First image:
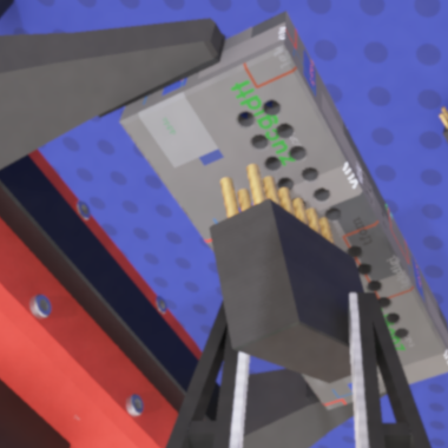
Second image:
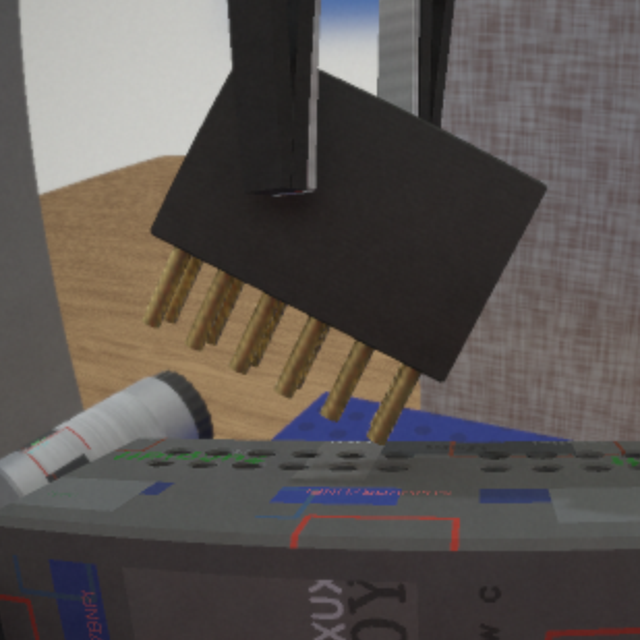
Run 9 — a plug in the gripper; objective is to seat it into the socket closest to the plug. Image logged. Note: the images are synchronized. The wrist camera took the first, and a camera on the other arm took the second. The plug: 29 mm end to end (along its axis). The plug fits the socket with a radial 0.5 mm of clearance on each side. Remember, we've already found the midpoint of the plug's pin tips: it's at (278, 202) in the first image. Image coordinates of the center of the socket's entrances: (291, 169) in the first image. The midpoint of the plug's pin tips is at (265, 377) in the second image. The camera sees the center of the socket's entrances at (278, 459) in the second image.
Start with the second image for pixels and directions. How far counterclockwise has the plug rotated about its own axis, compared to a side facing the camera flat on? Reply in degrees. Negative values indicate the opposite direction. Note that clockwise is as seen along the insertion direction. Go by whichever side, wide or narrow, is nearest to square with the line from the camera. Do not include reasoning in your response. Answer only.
-7

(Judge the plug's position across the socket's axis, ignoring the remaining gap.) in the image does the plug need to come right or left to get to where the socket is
right

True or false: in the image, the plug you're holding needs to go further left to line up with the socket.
False

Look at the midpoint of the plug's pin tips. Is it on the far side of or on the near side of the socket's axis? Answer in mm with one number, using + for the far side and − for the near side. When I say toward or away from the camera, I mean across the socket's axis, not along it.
-2.2

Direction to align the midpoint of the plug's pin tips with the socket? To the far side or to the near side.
Far side

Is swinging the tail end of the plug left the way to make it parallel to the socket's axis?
Yes

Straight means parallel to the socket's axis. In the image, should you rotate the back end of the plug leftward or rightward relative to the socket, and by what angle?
Leftward, 27°

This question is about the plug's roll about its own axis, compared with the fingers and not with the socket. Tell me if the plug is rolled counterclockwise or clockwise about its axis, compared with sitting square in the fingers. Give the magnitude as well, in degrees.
29° counterclockwise

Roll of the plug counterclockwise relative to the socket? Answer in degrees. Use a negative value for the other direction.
5
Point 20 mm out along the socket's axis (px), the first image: (289, 236)
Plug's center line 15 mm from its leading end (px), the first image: (296, 278)
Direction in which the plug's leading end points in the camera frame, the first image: [-0.22, -0.86, 0.45]
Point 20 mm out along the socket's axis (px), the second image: (271, 268)
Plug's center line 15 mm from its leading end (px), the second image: (331, 243)
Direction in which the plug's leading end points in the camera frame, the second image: [-0.47, 0.88, 0.11]
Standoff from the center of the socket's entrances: 9.1 mm
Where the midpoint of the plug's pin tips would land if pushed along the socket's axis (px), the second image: (270, 465)
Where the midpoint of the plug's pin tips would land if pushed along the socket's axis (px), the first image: (279, 173)

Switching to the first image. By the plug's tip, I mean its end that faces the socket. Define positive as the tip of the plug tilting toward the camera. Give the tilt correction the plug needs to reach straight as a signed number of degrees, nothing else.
-24

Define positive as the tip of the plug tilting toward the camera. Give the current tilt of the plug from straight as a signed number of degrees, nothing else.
24
